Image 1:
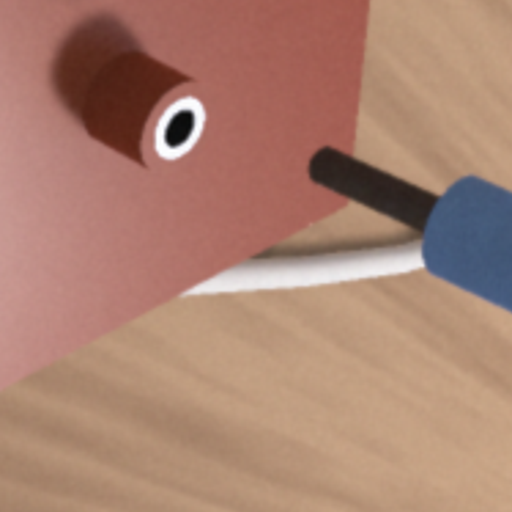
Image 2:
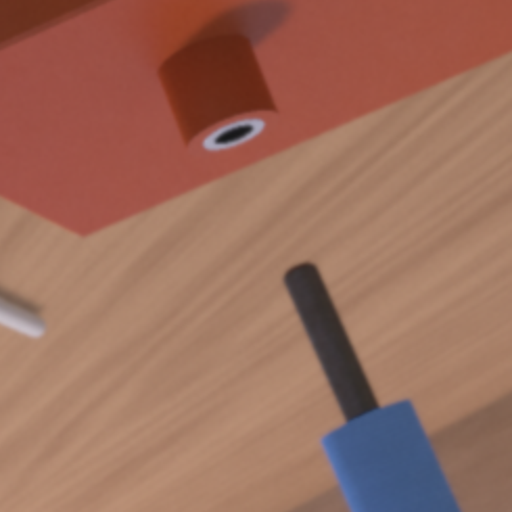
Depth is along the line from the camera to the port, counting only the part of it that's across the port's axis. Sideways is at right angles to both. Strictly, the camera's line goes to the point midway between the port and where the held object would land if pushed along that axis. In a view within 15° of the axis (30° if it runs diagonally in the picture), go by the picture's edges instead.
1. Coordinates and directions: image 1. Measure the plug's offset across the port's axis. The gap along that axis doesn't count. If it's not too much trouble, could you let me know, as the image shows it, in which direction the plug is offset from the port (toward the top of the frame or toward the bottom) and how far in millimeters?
Toward the top of the frame, 3 mm
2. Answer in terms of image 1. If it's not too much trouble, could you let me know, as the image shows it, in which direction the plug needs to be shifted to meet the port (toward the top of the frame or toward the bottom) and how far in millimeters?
Toward the bottom of the frame, 3 mm
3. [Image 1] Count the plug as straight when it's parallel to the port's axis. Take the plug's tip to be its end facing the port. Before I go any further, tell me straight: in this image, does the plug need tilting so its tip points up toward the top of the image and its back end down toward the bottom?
Yes
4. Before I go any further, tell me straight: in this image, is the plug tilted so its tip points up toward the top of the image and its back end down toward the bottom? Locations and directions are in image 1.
No
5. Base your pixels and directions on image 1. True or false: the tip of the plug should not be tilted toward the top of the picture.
False
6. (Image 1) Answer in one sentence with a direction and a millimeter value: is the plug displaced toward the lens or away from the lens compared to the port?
It is displaced 4 mm away from the lens.
